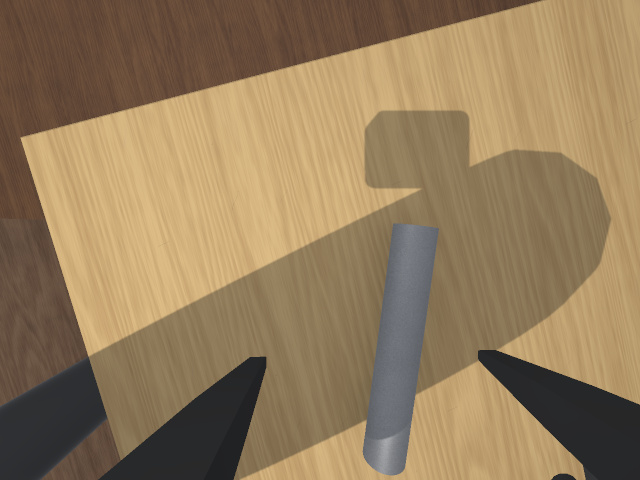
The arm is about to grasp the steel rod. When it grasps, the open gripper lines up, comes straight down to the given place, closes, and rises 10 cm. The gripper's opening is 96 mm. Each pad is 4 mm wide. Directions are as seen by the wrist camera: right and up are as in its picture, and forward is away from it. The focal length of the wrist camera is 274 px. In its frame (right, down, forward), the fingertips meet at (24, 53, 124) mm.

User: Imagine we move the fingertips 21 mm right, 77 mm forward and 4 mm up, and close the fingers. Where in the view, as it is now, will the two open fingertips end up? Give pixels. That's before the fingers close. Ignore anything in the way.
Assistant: (315, 308) and (446, 304)

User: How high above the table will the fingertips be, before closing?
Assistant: 22 mm

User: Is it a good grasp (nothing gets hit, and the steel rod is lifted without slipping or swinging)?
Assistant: No

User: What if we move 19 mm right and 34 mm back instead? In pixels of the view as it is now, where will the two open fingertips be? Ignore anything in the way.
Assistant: (303, 407) and (595, 398)

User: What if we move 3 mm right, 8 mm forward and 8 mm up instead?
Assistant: (277, 336) and (475, 330)
